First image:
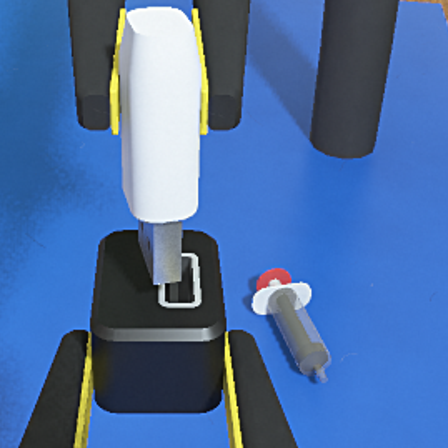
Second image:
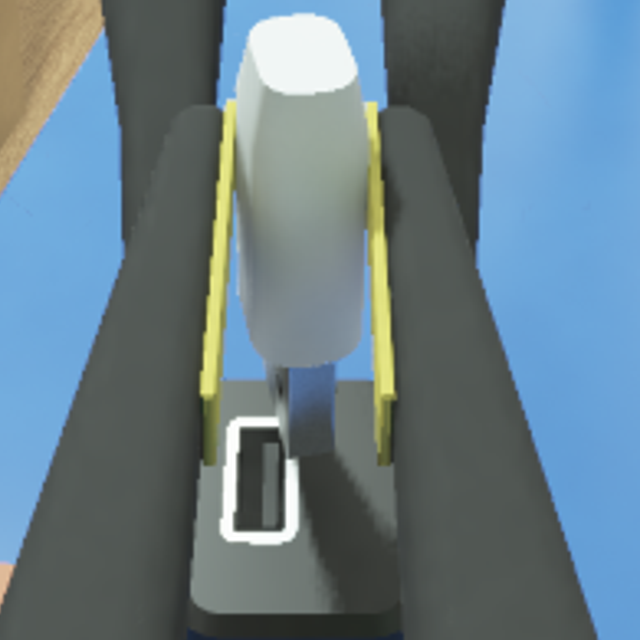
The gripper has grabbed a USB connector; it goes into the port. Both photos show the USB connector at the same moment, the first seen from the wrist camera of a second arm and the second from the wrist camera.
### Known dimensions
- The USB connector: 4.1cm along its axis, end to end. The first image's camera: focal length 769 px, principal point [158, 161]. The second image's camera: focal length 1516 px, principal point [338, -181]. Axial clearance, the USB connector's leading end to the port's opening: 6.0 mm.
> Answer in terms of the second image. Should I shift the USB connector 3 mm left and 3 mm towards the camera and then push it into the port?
Not yet. Roll the USB connector 12° clockwise, as seen from its rear end. Then make that move, and push it straight in.
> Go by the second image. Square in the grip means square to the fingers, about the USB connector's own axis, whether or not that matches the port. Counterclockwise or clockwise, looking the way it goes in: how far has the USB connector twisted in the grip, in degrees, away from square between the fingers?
counterclockwise, 12 degrees
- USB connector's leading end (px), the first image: [159, 261]
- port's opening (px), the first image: [179, 278]
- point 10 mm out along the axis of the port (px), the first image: [179, 230]
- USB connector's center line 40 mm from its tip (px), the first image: [159, 24]
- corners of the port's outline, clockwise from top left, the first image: [164, 256], [192, 256], [194, 302], [165, 302]
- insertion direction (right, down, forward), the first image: [0.00, 0.87, 0.50]
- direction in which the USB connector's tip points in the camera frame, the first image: [0.00, 0.87, 0.50]
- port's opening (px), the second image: [261, 477]
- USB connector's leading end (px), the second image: [297, 407]
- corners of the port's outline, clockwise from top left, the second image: [238, 426], [287, 426], [285, 533], [232, 533]
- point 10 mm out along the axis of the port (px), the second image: [260, 400]
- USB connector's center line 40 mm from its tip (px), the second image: [301, 58]
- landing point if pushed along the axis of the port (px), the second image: [296, 452]
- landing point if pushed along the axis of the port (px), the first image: [159, 290]
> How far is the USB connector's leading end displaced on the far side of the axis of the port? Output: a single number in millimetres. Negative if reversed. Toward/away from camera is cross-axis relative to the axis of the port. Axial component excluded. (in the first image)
-3
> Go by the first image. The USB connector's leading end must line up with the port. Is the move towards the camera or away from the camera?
away
